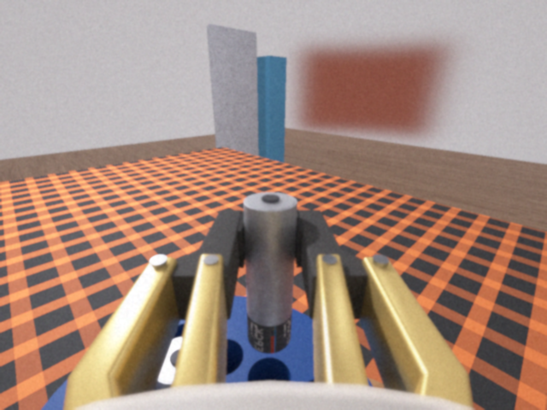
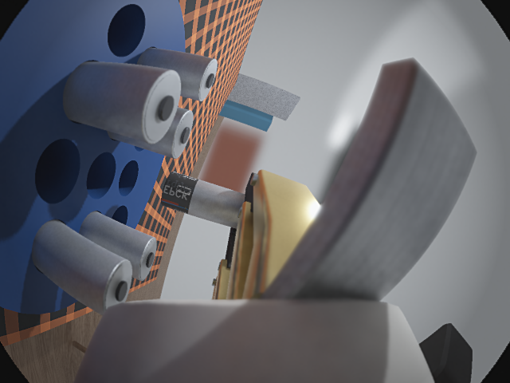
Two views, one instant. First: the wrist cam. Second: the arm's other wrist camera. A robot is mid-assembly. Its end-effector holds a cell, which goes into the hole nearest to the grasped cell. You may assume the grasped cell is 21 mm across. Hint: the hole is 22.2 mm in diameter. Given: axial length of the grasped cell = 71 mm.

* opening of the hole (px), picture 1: (269, 377)
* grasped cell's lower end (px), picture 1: (269, 335)
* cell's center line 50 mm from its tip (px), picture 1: (270, 245)
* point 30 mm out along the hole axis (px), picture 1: (269, 335)
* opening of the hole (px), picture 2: (129, 178)
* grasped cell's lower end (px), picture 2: (167, 188)
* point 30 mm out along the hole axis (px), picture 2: (172, 194)
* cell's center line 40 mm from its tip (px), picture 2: (232, 208)
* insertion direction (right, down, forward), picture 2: [-0.93, -0.31, -0.17]
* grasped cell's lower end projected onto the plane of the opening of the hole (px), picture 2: (132, 175)
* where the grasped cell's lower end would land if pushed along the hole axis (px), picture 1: (269, 369)
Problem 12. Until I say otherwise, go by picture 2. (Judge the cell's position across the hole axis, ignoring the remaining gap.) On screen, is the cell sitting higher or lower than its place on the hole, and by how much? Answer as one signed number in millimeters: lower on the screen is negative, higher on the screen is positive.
+2 mm
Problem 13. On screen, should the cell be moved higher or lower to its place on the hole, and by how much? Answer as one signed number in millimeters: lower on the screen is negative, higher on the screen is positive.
-2 mm
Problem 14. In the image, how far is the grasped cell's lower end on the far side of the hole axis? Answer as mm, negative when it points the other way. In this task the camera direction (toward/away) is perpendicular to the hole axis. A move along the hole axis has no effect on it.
4
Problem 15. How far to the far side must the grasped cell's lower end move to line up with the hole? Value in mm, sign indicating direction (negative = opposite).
-4
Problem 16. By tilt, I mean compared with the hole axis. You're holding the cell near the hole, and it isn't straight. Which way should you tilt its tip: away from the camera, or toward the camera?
away
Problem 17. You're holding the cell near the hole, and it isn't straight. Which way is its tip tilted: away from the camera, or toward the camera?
toward
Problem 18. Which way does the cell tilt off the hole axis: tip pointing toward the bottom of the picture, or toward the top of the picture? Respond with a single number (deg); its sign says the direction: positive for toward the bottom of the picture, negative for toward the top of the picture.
1
